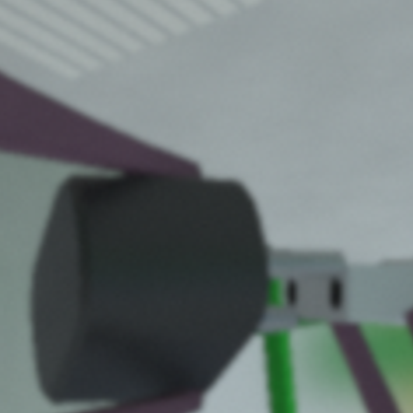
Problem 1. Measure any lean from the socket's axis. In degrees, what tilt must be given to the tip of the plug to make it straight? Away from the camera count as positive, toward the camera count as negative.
-4°
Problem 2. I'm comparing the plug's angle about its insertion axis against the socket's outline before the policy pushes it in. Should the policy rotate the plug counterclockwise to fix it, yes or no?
No.
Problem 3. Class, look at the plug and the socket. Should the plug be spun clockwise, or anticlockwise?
clockwise
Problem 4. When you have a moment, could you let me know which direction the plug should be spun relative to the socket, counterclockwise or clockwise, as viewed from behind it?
Clockwise
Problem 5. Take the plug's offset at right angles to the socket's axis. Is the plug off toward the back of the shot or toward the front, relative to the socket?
Toward the front
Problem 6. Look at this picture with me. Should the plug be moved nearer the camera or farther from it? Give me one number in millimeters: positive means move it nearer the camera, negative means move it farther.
-3.8 mm
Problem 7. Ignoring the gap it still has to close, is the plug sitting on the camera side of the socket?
Yes
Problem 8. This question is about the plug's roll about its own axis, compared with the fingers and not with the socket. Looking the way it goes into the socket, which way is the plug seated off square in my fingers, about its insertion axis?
Counterclockwise
